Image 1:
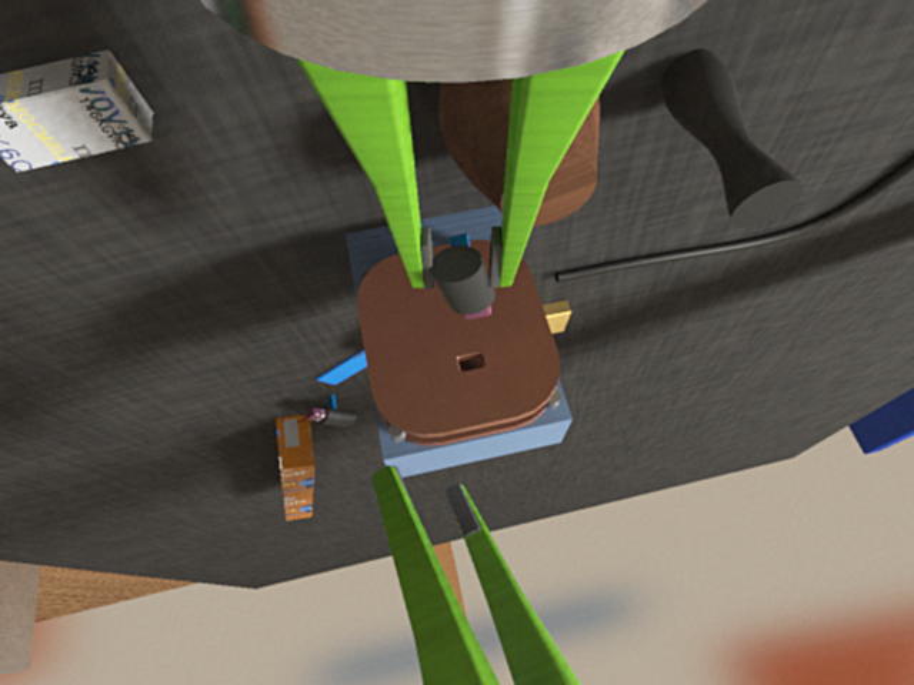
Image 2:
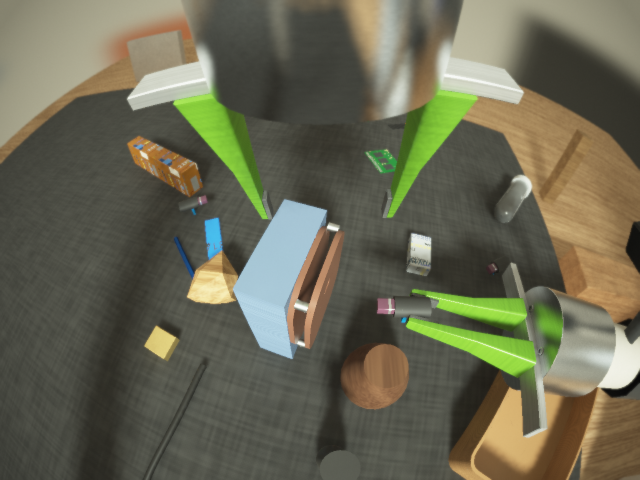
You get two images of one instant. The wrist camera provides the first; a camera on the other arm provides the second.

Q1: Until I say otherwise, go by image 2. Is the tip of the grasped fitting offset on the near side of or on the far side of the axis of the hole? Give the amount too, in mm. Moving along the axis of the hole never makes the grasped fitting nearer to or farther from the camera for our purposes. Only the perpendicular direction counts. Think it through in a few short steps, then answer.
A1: Image 2: tip at (377, 305), hole at (327, 286)
Image 1: tip at (477, 310), hole at (471, 361)
Let g be the gap along the axis, d the offset away from image 2's camera, and s the offset downward in image 2
s ≈ 2.6 mm
In image 2 it looks 30.5 mm out along the axis: 1.0 g + 0.09 d = 30.5
In image 1 it looks 1.4 mm across the axis (right is positive): -0.68 d + 0.73 s = 1.4
Solving: g = 30.4 mm, d = 0.7 mm
Final answer: far side, 0.7 mm
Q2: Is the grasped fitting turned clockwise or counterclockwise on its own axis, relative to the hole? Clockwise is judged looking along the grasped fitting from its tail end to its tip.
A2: clockwise
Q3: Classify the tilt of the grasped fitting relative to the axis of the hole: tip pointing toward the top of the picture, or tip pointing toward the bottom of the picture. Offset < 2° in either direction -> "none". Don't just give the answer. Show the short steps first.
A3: Tip at (377, 305)
30 mm back along its center line: (428, 307)
If it were straight, that would be at (426, 319)
The difference has a component of 12.3 px toward the top of the picture
At about 1.73 px/mm, that's 12.3 / 1.73 = 7.1 mm
Its tail end leans asin(7.1 / 30) = 14° that way, so its tip points toward the bottom of the picture
Final answer: down
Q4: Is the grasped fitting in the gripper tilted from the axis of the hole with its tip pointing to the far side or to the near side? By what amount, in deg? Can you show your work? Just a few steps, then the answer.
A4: If it were straight, the grasped fitting would be seen about 96° from end-on
It's seen about 96° from end-on
Its tail end leans 96 - 96 = 0°
Final answer: 0°
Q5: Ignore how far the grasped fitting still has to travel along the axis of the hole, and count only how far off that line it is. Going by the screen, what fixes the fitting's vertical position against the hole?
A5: Bring it higher
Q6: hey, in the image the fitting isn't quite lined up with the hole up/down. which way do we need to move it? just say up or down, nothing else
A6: up
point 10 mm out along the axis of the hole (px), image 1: (471, 348)
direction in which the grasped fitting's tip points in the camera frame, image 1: [0.21, 0.31, 0.93]
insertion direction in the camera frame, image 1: [0.03, 0.45, 0.89]
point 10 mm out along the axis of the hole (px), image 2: (344, 291)
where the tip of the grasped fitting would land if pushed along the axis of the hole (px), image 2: (326, 290)
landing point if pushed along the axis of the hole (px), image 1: (475, 355)
